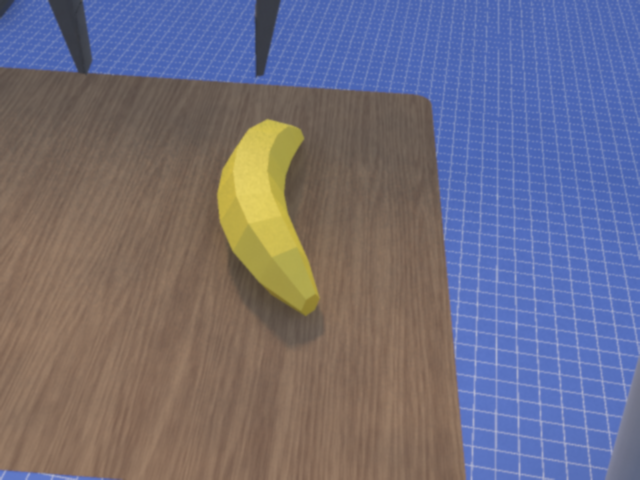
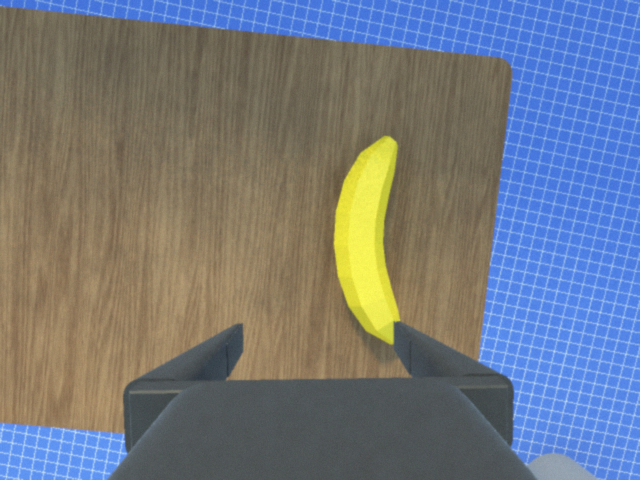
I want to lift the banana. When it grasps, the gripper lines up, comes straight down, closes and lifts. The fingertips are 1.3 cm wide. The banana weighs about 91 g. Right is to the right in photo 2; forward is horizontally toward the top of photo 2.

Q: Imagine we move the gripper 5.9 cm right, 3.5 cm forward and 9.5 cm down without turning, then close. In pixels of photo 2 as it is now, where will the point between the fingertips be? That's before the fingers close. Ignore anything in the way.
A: [399, 246]

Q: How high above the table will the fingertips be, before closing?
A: 1.3 cm

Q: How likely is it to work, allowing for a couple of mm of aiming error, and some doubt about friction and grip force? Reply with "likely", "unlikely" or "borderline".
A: unlikely
